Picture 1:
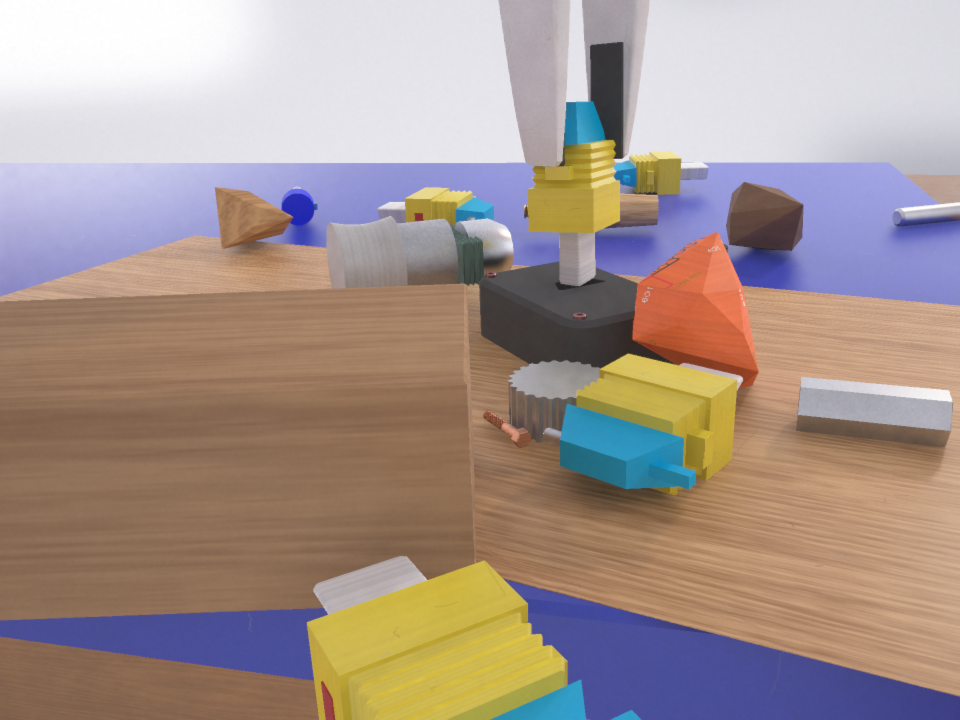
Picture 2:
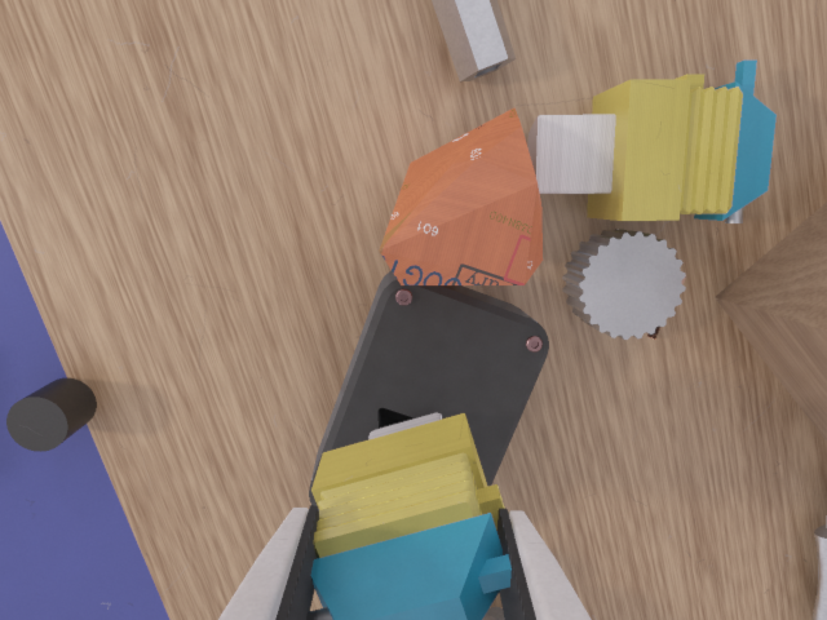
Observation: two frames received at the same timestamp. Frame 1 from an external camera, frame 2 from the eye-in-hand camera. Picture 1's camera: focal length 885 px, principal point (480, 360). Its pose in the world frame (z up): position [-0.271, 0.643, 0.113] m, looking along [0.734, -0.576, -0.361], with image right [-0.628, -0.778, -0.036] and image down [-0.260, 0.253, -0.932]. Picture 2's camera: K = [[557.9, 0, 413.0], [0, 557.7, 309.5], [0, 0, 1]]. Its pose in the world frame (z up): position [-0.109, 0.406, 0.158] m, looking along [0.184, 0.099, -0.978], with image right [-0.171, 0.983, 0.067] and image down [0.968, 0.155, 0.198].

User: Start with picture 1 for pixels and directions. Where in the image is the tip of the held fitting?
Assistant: (576, 280)
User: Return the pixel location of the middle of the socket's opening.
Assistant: (576, 282)
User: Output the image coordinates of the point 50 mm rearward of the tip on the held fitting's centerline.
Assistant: (574, 138)
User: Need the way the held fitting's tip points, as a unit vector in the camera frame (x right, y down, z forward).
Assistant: [0.04, 0.96, 0.27]
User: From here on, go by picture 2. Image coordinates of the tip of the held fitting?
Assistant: (409, 435)
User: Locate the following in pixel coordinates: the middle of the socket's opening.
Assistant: (409, 434)
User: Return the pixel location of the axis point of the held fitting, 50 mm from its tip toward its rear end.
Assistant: (407, 574)
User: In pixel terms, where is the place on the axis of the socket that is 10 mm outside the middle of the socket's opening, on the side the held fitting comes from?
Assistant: (411, 451)
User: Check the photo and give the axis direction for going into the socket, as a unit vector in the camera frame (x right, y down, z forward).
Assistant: [-0.07, -0.20, 0.98]
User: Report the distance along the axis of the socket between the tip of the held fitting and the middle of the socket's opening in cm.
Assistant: 0.08 cm
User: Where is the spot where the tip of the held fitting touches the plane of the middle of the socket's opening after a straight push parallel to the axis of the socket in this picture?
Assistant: (409, 434)
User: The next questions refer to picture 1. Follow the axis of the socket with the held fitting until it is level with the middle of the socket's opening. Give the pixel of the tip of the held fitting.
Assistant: (576, 282)
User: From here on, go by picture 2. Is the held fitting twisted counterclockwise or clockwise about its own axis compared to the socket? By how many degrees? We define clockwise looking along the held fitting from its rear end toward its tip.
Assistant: Counterclockwise, 38.1 deg
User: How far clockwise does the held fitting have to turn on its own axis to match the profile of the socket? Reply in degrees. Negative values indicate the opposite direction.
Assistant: 38.1
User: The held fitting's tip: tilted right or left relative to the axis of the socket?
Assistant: Right
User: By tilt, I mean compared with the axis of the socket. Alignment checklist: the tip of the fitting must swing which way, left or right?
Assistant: left
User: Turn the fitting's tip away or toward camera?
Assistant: away
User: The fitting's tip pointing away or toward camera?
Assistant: toward
